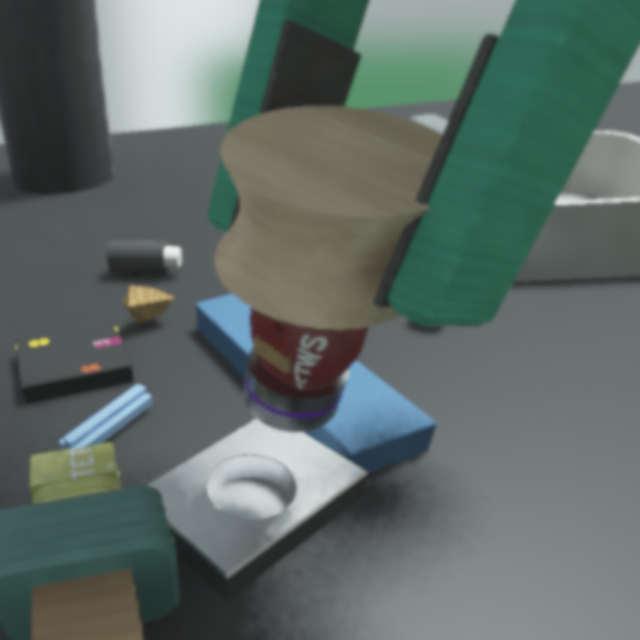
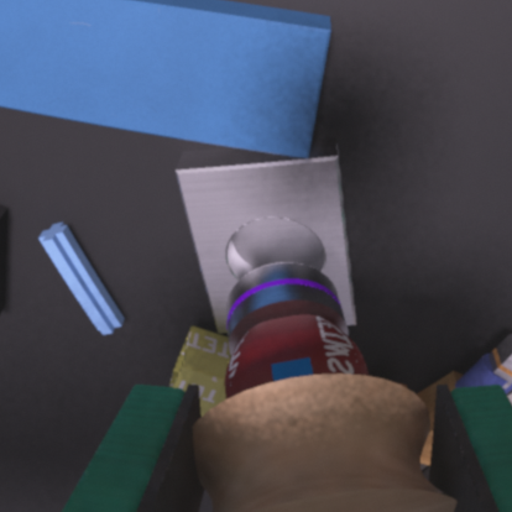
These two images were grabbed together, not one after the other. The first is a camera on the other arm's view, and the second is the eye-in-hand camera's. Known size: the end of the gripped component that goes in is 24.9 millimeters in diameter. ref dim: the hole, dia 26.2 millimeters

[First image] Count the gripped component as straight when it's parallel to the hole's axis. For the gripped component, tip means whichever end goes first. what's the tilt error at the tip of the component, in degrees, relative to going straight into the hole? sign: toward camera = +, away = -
-8.2°

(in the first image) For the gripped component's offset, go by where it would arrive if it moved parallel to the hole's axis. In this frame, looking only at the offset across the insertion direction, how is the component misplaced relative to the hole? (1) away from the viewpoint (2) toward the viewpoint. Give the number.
1

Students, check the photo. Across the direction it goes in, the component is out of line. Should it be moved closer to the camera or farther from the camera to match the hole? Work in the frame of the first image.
Closer

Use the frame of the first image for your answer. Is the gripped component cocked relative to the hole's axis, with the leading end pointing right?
no

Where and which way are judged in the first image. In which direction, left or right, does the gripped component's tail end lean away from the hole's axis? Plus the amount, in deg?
right, 4.8 degrees

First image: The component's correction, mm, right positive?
-9 mm

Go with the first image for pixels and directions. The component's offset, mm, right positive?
9 mm
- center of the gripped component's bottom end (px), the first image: [290, 399]
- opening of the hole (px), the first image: [251, 484]
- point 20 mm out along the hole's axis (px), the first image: [253, 431]
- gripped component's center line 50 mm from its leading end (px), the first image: [330, 215]
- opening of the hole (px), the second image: [275, 258]
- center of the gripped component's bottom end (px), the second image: [281, 302]
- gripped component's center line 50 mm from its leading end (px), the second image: [318, 497]
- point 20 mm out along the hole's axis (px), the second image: [271, 308]
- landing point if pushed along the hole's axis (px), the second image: [287, 230]
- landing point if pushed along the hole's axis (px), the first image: [283, 477]

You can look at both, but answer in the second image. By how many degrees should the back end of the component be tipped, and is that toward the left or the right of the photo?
9.5°, toward the left.

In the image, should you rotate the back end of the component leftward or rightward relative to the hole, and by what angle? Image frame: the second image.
Leftward, 9.5°
